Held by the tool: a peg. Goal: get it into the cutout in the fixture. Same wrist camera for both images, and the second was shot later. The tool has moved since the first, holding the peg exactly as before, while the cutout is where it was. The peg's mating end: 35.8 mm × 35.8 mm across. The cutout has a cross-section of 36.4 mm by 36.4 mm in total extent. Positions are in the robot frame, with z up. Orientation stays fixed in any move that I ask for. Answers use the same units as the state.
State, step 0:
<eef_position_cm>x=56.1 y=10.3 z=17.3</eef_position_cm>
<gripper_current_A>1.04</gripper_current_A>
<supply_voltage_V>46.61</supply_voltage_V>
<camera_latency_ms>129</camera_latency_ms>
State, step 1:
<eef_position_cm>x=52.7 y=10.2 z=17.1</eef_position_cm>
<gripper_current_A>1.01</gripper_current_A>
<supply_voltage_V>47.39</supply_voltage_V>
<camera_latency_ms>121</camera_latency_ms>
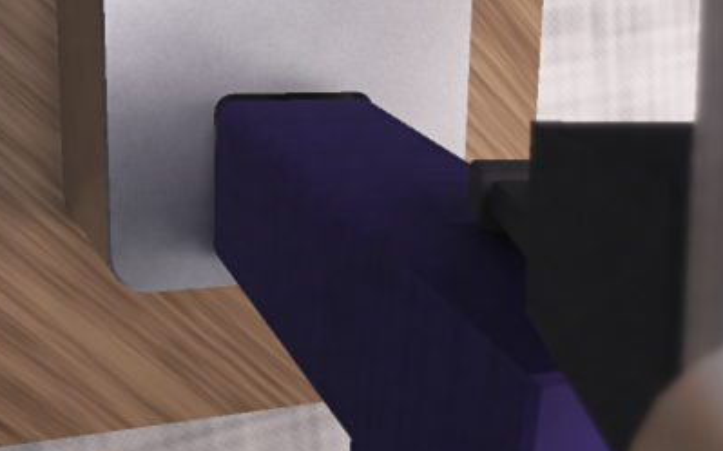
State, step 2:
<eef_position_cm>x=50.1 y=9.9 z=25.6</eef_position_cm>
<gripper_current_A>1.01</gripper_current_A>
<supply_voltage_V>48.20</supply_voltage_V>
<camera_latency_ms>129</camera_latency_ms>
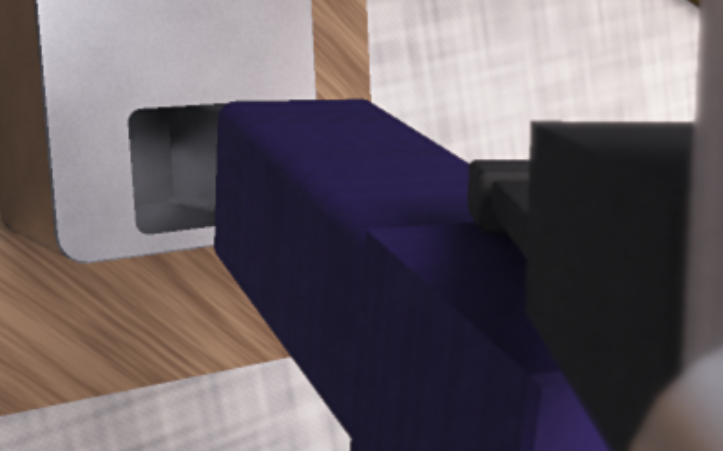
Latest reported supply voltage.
48.20 V

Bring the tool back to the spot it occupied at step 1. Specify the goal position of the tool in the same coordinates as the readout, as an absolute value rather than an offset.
x=52.7 y=10.2 z=17.1
